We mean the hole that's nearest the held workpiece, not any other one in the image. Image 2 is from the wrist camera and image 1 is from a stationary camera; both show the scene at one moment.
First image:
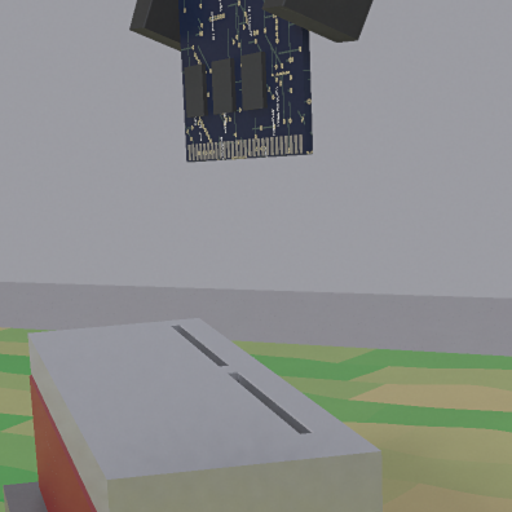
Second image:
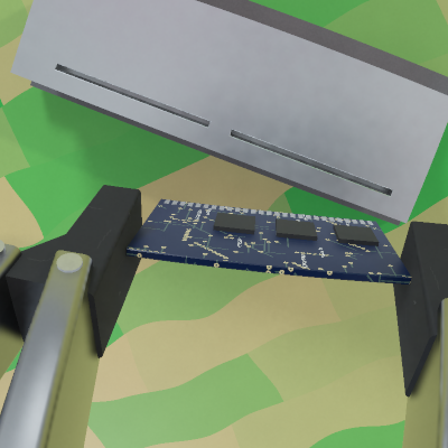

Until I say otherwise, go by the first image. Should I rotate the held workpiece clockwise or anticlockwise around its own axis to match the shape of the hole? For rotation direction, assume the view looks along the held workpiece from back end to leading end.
Clockwise

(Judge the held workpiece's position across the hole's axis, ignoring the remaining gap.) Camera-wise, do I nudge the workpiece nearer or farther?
farther

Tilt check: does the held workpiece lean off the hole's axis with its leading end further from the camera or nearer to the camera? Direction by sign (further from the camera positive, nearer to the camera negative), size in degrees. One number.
-3

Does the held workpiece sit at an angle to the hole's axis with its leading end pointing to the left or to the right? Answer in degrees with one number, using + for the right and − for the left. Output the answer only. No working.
0

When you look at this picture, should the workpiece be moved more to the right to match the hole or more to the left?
left

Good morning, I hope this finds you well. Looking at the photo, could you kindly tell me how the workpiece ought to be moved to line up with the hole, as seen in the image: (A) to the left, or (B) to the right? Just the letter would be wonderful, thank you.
A
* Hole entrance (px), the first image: (198, 344)
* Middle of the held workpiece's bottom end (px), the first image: (244, 158)
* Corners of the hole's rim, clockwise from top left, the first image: (172, 326), (180, 325), (229, 365), (219, 365)
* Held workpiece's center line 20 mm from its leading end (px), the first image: (240, 62)
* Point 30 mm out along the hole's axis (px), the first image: (191, 211)
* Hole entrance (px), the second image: (312, 163)
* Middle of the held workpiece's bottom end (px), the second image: (268, 213)
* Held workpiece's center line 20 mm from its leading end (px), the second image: (269, 238)
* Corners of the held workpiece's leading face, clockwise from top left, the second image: (164, 199), (373, 220), (372, 226), (163, 205)
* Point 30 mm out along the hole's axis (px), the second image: (316, 180)
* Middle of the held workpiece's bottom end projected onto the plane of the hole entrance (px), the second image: (273, 183)
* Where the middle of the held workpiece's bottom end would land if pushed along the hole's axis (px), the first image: (252, 346)
